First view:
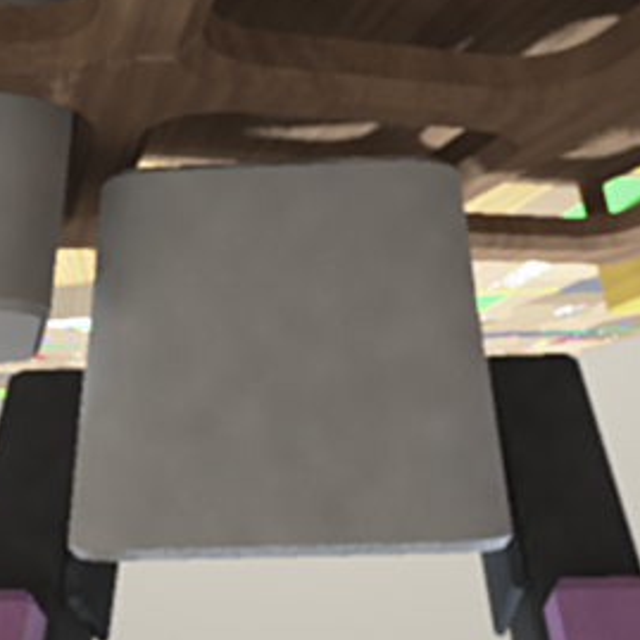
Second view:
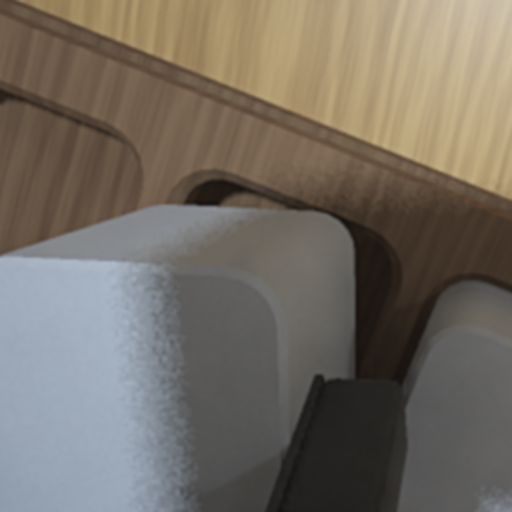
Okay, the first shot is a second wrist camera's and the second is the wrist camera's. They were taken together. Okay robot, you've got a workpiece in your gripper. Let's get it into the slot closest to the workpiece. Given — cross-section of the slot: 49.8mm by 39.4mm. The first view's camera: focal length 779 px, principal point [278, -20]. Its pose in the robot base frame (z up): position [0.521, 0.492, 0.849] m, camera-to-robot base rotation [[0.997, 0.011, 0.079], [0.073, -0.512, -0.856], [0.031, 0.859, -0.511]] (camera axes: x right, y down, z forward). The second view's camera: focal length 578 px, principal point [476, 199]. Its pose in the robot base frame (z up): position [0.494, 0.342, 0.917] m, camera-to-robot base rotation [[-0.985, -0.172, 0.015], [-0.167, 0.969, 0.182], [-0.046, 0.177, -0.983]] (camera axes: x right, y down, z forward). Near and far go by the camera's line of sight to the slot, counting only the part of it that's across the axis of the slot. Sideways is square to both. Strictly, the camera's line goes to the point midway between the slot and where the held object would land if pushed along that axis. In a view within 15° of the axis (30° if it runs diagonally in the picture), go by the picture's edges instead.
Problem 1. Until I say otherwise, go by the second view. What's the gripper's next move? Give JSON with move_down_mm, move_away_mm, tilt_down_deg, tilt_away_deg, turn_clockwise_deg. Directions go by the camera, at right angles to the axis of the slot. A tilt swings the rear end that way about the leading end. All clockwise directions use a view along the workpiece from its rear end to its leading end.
{"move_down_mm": -0.2, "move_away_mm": 0.1, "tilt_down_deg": 0, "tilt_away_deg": 0, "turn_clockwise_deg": 20}
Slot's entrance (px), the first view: [288, 193]
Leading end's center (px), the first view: [287, 218]
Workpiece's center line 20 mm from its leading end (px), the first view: [292, 395]
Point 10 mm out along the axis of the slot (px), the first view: [291, 274]
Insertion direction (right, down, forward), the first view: [-0.03, -0.86, 0.51]
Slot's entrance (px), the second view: [252, 336]
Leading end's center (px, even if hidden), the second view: [246, 344]
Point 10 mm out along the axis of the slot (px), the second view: [226, 361]
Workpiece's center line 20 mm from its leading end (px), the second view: [184, 405]
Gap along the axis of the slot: 3.2 mm
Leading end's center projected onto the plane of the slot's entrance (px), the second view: [253, 336]
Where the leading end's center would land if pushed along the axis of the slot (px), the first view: [286, 193]
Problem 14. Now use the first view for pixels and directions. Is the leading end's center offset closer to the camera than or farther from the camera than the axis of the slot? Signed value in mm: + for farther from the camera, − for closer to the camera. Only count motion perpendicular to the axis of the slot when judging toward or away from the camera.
-0.1
